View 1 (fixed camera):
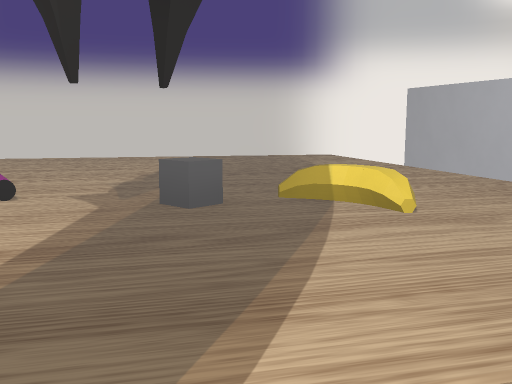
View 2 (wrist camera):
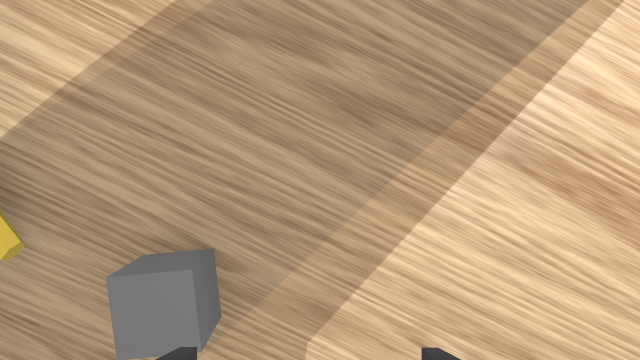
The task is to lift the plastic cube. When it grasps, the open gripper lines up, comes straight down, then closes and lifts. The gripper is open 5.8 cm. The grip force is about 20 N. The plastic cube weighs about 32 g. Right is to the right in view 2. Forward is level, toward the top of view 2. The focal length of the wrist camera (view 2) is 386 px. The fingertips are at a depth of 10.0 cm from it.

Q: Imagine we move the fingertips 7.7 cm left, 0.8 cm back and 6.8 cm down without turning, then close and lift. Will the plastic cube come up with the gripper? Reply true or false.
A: false

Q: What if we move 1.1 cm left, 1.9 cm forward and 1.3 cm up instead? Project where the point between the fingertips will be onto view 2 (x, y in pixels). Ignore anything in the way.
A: (259, 301)

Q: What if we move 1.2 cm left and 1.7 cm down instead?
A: (270, 325)

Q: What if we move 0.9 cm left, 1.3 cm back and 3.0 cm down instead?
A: (284, 345)

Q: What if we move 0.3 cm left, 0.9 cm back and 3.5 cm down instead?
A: (302, 328)

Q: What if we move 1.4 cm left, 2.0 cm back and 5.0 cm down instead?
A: (276, 336)
